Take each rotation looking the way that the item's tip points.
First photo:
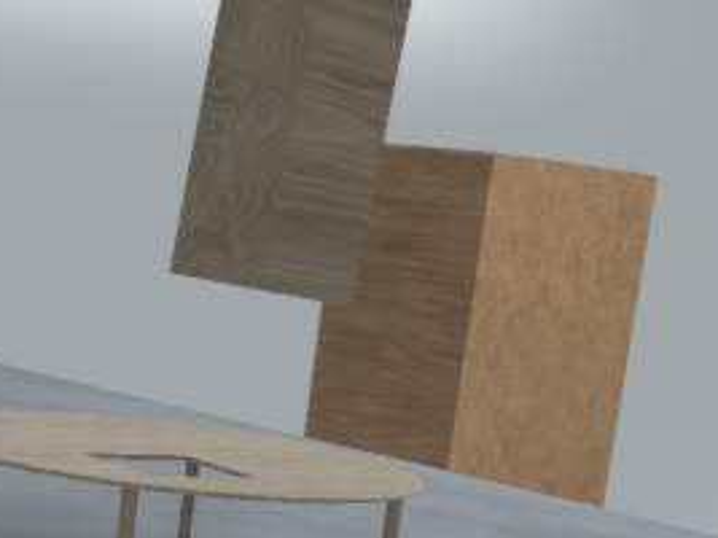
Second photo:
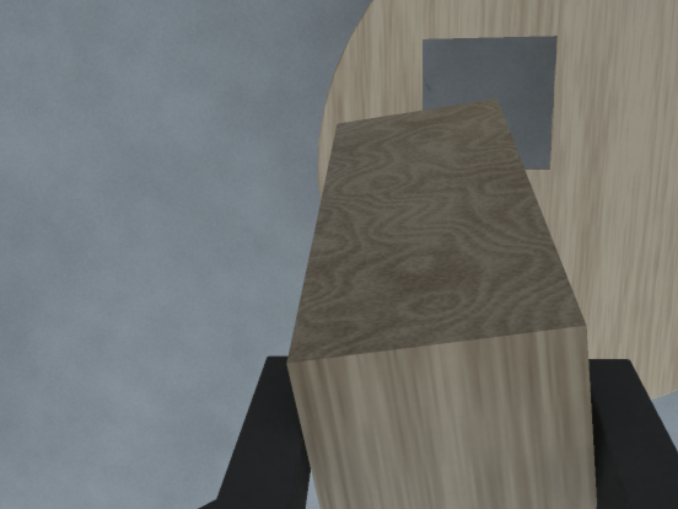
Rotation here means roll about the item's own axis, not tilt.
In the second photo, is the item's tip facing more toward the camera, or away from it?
Away
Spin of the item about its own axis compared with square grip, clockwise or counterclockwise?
Counterclockwise
